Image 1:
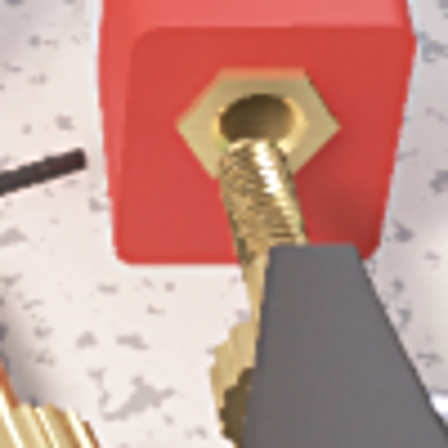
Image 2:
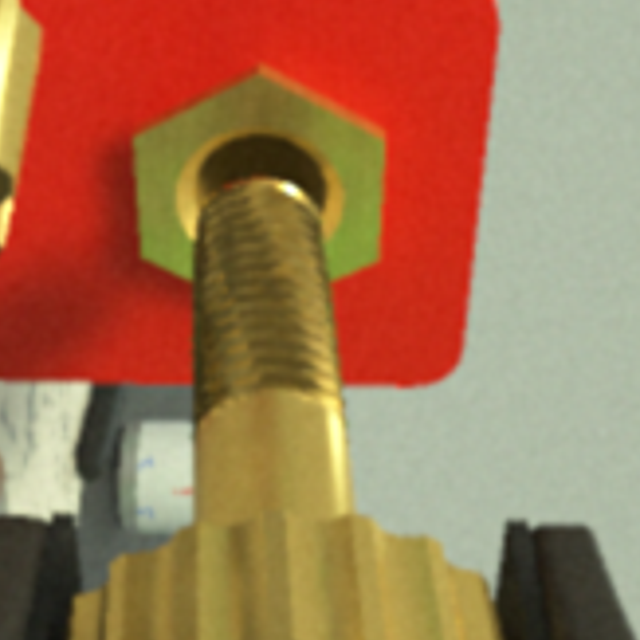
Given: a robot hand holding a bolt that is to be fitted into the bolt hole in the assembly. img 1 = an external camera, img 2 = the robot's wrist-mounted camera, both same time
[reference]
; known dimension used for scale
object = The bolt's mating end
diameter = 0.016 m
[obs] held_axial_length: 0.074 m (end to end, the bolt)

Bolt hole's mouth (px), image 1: (258, 128)
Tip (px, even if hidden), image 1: (251, 162)
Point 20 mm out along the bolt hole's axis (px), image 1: (268, 192)
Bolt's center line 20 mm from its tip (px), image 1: (266, 224)
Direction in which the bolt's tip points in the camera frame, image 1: [-0.08, -0.65, 0.76]
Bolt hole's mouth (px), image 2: (259, 200)
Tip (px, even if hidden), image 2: (258, 229)
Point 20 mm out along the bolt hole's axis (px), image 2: (254, 292)
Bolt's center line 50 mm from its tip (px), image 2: (276, 552)
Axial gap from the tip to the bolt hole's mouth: 10.9 mm
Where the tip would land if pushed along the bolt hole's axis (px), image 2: (260, 182)
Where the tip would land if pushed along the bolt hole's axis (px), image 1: (246, 128)
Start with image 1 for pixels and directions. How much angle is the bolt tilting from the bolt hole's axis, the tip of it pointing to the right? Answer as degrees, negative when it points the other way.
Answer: -3.5
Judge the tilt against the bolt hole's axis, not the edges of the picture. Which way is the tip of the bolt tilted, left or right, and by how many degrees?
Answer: Left, 3.5 degrees
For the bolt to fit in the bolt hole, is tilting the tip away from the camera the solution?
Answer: No
